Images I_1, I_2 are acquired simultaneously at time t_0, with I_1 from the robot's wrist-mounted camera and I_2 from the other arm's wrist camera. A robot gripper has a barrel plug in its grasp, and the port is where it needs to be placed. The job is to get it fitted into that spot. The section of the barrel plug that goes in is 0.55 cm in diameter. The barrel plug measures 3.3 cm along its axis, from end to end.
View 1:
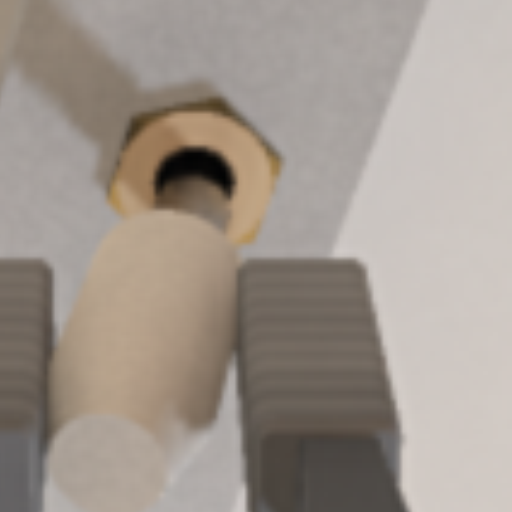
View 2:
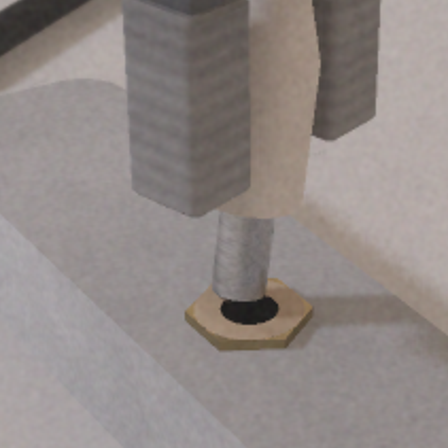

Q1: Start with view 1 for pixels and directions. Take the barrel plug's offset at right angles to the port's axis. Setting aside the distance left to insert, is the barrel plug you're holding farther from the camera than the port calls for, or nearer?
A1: Farther

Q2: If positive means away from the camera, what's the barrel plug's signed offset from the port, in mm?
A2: +1.5 mm
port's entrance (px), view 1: [194, 182]
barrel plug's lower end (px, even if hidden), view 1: [194, 207]
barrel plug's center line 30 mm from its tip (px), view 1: [116, 441]
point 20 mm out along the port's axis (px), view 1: [202, 324]
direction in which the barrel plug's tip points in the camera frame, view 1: [0.17, -0.39, 0.90]
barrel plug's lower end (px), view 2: [238, 296]
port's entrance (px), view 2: [249, 308]
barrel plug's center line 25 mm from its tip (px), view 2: [264, 61]
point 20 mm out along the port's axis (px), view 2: [248, 133]
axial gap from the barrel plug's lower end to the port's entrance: 0.9 mm
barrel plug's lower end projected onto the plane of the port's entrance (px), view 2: [238, 303]
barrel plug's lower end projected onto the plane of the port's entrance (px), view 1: [194, 201]

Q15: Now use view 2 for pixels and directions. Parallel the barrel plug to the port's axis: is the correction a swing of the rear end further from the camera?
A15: no

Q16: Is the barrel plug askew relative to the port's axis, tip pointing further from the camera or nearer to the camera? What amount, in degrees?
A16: nearer, 8°
